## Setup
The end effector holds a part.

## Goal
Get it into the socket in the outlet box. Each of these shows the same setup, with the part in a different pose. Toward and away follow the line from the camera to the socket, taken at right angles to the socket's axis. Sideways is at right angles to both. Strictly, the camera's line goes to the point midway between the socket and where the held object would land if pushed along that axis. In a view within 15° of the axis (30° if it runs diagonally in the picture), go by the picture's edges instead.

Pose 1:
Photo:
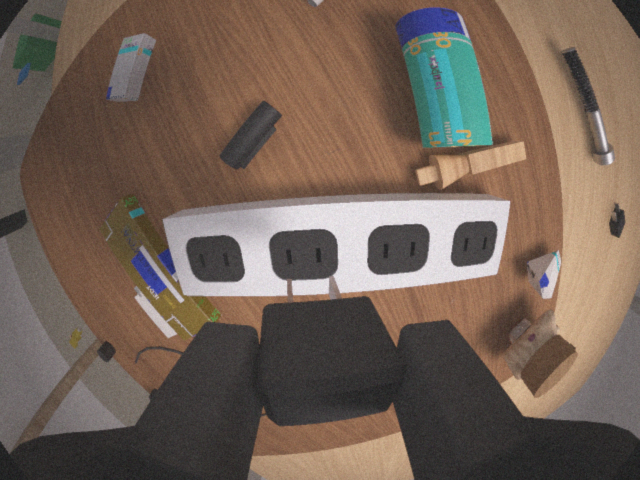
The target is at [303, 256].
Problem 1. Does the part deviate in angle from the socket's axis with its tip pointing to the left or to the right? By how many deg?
8° left
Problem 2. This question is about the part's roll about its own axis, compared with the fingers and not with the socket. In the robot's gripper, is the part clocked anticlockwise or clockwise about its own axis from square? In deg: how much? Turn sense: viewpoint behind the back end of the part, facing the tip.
0°
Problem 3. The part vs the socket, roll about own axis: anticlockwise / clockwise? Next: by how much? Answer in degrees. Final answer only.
3° clockwise

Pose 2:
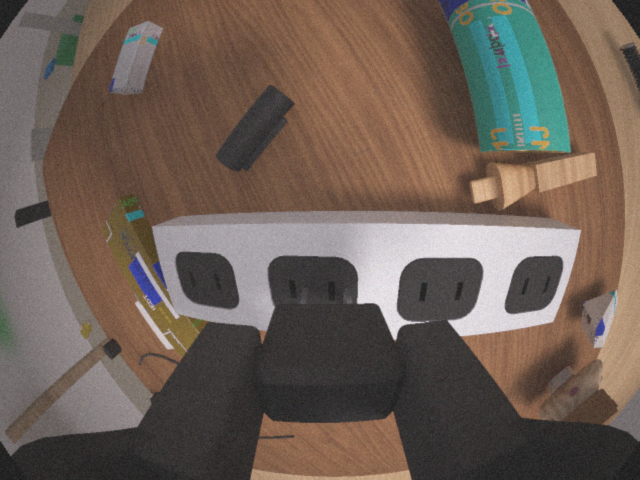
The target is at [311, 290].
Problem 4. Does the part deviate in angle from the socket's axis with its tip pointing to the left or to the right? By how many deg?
8° left
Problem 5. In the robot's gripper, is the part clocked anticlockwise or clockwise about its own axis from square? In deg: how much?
0°
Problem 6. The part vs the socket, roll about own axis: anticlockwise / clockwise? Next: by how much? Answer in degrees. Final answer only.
2° clockwise

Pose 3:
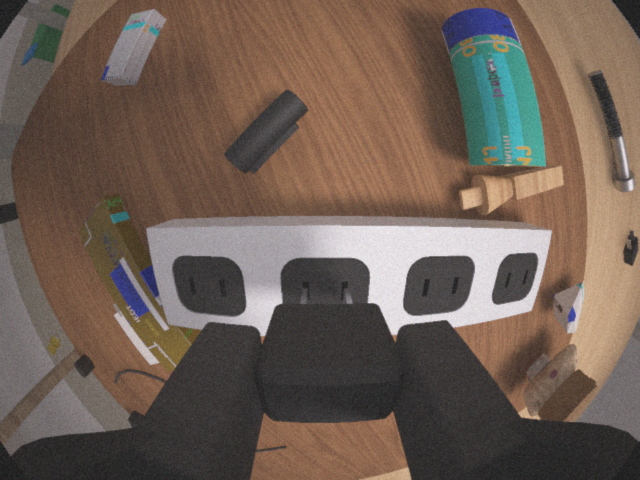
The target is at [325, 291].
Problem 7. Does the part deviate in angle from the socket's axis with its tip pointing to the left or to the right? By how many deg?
0°
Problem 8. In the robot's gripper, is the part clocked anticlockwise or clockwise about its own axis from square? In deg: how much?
0°
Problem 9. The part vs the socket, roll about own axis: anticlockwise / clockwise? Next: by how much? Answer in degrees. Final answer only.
0°

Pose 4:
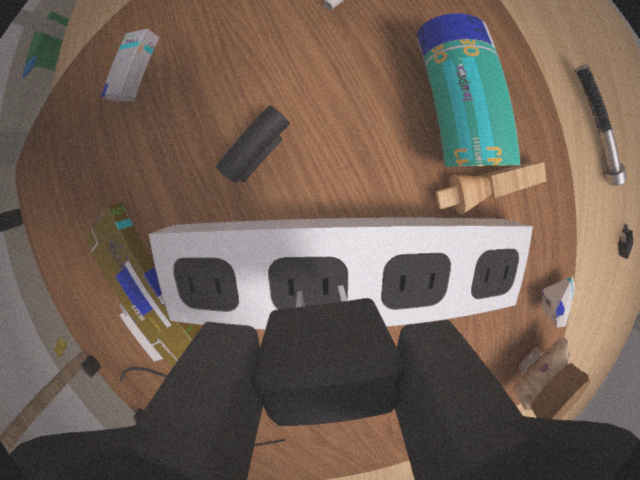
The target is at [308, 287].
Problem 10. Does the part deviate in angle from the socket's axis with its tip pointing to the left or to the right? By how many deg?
2° left
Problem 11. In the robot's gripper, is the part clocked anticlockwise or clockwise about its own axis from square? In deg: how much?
7° anticlockwise
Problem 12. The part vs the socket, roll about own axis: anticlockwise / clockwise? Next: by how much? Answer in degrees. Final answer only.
6° anticlockwise

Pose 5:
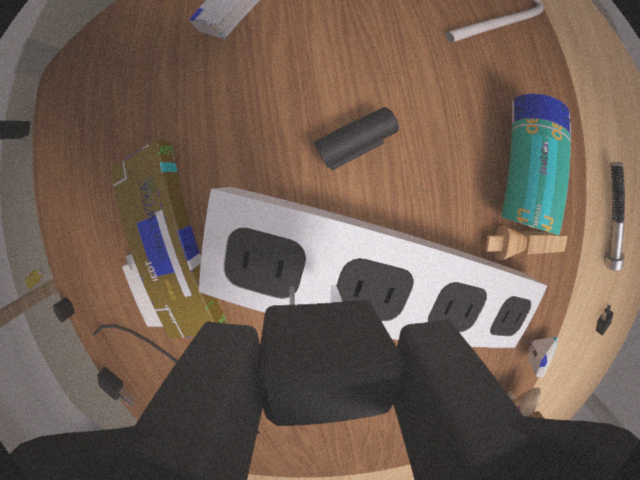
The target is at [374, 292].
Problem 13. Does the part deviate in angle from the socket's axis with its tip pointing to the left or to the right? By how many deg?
6° left
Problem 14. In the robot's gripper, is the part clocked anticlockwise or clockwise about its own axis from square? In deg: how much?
0°
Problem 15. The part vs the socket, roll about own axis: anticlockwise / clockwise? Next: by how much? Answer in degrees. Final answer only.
15° anticlockwise

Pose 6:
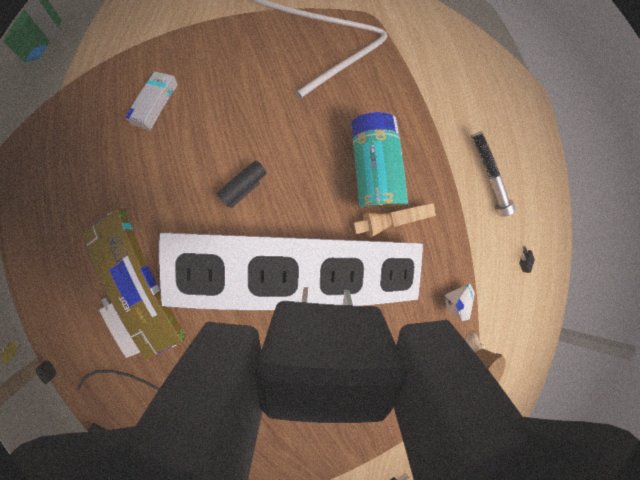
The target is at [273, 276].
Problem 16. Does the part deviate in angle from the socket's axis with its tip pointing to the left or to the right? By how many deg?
17° right
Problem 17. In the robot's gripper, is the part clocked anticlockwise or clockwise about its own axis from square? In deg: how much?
5° clockwise
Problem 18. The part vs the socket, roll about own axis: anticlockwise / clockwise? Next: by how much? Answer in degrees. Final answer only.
0°

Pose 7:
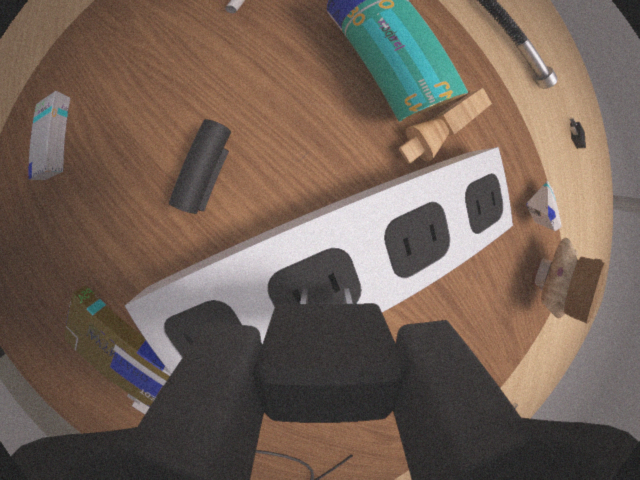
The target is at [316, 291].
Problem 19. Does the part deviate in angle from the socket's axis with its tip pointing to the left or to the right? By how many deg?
14° right
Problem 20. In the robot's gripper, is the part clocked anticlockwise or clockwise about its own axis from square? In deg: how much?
0°
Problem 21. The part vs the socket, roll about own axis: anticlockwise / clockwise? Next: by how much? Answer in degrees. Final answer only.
21° clockwise

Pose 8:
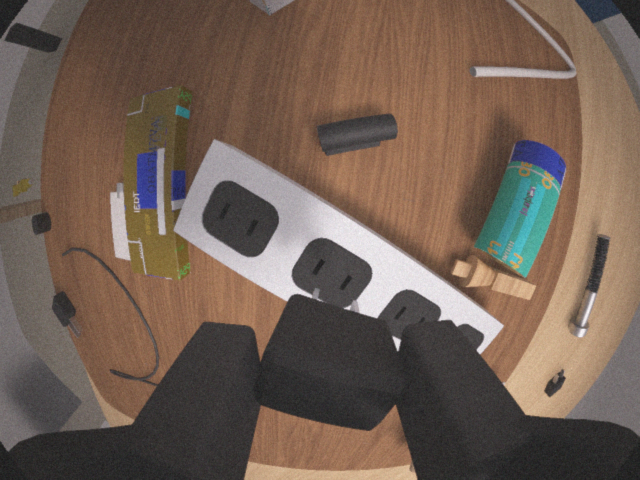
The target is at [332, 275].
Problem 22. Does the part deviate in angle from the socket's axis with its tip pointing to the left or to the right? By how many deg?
4° right
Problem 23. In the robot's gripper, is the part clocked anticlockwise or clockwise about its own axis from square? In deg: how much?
18° clockwise
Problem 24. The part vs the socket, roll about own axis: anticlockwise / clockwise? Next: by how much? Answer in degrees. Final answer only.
14° anticlockwise
